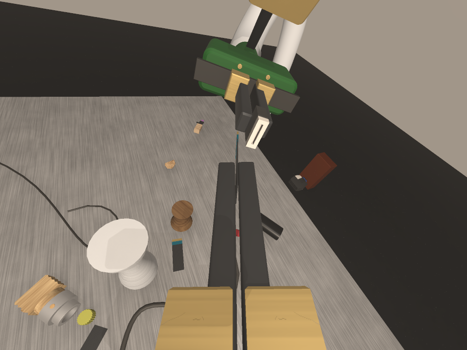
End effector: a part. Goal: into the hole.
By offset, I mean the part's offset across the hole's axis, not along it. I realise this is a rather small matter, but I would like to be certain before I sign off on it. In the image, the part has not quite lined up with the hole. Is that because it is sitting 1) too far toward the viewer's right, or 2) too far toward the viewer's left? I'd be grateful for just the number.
2
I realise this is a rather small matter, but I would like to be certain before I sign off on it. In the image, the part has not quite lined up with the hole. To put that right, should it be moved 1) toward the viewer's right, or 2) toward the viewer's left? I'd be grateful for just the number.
1
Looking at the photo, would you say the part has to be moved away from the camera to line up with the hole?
No
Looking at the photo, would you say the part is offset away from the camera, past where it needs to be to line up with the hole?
Yes
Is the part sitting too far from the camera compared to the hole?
Yes
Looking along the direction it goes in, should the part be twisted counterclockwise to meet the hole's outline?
No.
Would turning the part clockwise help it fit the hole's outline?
Yes.
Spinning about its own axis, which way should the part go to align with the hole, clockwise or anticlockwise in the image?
It should go clockwise.
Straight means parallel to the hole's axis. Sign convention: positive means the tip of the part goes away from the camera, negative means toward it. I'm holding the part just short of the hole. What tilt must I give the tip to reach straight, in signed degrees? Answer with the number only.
-3
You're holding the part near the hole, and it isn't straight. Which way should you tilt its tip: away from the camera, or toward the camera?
toward
